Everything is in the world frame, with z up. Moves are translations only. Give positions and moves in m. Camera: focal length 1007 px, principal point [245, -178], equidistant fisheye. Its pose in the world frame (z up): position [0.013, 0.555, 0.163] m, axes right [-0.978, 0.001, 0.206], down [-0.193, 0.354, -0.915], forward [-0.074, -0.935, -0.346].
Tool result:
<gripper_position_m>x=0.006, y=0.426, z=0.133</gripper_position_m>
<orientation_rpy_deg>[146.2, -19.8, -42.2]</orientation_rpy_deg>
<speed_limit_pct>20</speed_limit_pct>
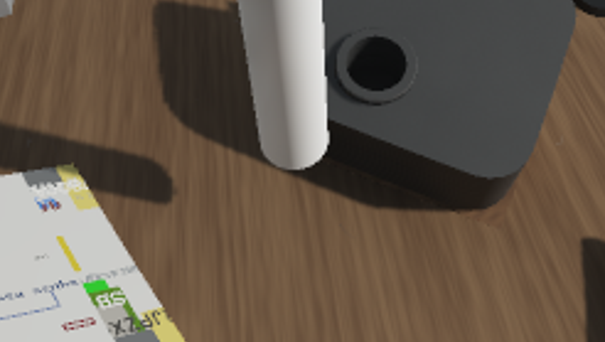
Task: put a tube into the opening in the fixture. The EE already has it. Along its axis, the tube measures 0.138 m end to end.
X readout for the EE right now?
0.006
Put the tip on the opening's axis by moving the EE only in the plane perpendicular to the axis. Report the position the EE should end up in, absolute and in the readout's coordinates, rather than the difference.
x=-0.011, y=0.404, z=0.151
